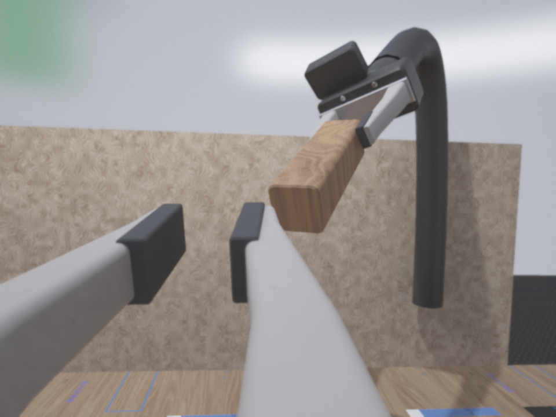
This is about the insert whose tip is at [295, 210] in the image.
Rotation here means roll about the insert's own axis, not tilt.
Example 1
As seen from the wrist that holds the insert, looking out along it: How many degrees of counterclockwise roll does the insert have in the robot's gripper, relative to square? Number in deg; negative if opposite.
+19
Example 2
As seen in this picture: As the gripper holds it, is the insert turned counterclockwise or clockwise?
Clockwise
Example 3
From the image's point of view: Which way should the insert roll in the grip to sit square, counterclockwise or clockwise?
Counterclockwise
